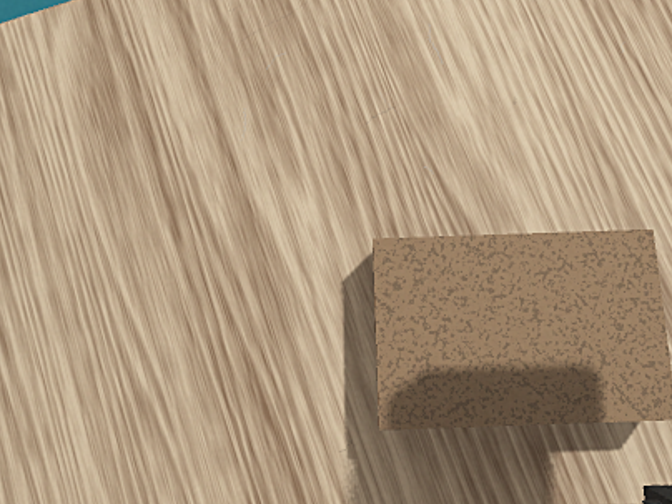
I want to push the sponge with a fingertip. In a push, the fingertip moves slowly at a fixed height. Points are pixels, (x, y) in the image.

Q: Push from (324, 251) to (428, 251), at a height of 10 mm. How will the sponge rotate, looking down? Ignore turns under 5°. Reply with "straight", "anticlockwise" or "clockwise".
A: clockwise
